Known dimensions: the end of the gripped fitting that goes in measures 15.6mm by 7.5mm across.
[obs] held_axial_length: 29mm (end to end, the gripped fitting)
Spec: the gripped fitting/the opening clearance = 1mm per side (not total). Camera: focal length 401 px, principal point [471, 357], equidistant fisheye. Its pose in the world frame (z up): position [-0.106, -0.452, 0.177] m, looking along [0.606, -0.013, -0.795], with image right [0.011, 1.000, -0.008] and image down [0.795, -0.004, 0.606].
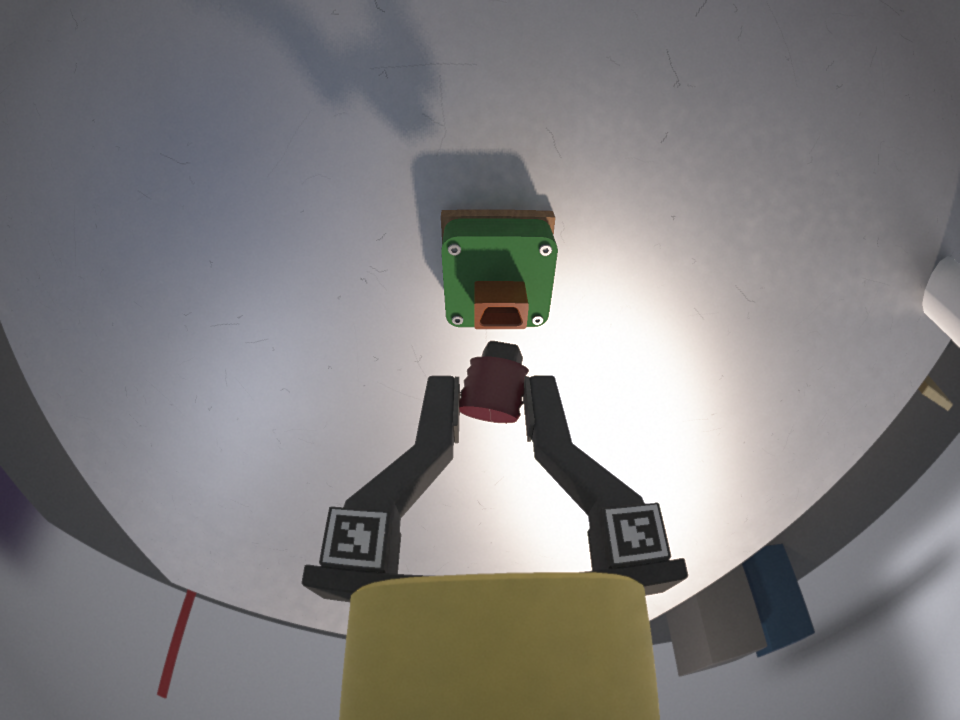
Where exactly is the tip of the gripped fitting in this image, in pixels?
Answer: [503, 348]

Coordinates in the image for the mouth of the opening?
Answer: [501, 316]

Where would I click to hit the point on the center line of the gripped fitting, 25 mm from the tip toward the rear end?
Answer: [489, 404]

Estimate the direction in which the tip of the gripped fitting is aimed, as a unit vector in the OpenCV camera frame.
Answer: [0.23, -0.77, 0.60]

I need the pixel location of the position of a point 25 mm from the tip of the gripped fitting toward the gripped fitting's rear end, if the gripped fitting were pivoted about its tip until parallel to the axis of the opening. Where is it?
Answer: [507, 400]

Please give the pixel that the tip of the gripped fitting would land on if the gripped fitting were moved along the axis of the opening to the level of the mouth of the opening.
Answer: [500, 313]

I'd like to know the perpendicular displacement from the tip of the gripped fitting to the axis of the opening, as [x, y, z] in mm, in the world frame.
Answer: [1.8, 0.1, -0.2]

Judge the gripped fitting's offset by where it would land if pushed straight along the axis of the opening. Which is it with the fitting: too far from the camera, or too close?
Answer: Too close to the camera, 1.8 mm.

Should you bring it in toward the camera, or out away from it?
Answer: Out away from it

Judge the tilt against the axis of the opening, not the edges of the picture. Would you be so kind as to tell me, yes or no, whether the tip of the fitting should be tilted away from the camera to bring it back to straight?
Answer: Yes

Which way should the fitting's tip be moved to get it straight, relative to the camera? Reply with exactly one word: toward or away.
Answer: away

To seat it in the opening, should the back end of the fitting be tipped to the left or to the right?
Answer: right

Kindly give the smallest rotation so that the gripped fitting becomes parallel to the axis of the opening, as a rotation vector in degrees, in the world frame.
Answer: [-13, -7, 2]
